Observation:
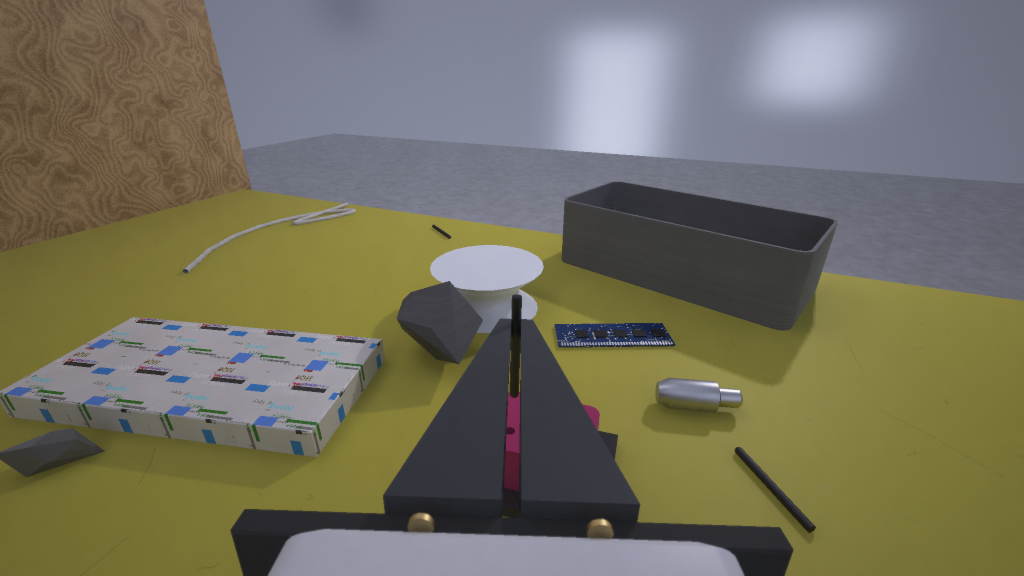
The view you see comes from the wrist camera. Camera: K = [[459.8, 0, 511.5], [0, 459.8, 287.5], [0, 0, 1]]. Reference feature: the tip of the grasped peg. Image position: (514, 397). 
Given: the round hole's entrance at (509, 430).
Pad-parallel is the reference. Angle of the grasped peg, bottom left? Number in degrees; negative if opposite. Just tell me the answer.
0
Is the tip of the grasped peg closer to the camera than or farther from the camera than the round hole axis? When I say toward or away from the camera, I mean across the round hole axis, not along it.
closer
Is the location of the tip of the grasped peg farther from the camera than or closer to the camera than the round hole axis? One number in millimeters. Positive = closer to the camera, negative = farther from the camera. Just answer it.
+2
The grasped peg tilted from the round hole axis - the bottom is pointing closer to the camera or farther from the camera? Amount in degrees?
closer, 4°
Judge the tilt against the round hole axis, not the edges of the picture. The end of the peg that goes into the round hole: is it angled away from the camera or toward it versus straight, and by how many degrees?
Toward the camera, 4°
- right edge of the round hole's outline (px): (515, 430)
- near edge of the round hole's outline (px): (509, 434)
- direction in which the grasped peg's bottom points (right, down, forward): [-0.02, 0.93, 0.37]
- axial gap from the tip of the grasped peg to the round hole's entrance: 21 mm
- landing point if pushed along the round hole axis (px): (514, 433)
